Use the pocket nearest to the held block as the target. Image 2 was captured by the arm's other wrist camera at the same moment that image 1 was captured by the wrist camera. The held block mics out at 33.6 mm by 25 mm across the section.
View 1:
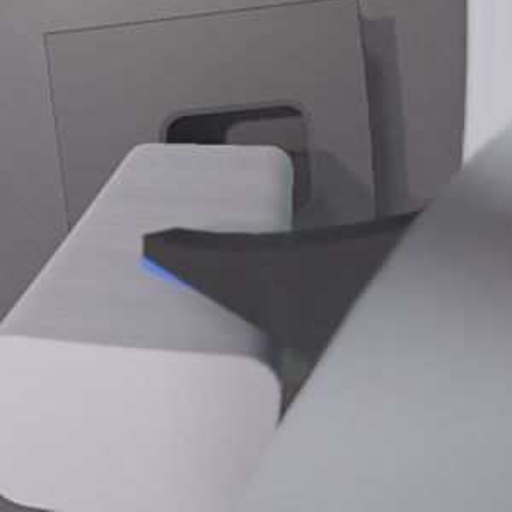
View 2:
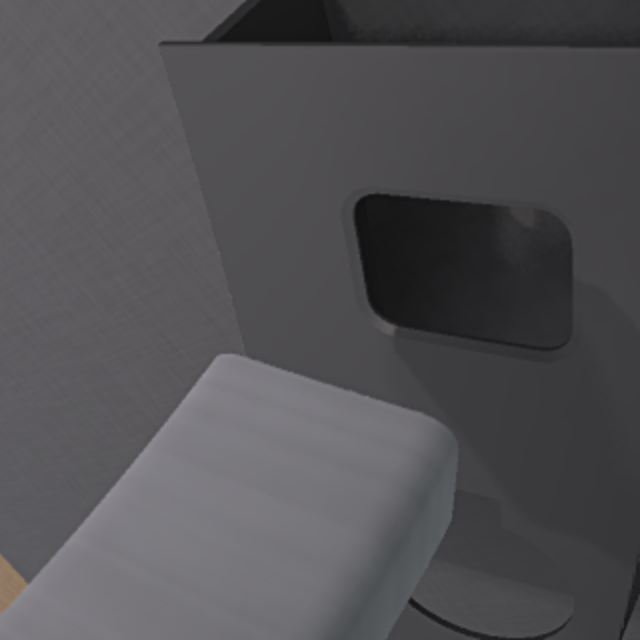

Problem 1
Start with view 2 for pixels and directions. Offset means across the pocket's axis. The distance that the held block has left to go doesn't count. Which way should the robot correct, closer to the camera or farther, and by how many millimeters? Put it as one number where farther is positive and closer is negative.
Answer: -1.7 mm
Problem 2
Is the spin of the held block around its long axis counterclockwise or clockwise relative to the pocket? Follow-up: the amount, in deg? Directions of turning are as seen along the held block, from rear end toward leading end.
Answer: clockwise, 6.7°
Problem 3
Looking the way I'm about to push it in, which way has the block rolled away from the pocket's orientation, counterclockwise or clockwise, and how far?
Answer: Clockwise, 6.7°.
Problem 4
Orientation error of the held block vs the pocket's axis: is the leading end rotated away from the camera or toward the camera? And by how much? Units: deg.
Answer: toward, 3.6°
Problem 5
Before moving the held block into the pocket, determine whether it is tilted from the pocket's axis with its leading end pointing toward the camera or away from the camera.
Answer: toward
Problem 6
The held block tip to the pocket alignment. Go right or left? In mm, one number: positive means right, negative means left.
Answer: 3.1
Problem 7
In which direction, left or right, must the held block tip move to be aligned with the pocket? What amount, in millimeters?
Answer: right, 3.1 mm
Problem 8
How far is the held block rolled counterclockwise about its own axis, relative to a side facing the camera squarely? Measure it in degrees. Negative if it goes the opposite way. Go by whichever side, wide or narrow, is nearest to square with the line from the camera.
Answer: 20.6
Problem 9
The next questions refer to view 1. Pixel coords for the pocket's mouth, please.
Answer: (238, 163)
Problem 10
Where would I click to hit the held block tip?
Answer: (207, 203)
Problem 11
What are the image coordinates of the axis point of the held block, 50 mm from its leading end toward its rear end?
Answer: (168, 319)
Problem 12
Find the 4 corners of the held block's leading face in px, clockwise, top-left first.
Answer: (125, 142), (293, 145), (288, 263), (127, 255)
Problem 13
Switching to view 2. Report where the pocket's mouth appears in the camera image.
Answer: (460, 277)
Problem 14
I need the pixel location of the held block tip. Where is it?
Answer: (334, 444)
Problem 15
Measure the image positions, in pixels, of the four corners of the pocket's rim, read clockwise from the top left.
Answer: (345, 193), (570, 215), (570, 359), (368, 324)
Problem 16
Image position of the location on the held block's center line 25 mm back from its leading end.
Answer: (225, 605)
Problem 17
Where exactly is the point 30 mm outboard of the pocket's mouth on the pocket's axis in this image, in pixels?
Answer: (374, 426)
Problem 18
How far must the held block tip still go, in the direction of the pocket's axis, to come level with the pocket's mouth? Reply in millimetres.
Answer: 34.3 mm
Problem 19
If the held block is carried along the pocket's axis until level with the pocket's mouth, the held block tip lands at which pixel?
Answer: (439, 274)
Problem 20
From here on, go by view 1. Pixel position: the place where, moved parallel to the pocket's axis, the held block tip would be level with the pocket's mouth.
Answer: (224, 165)
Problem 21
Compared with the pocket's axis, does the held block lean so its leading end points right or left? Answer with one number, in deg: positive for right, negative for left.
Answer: -0.5
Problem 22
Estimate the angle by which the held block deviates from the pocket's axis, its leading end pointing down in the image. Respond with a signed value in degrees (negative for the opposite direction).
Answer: -4.0
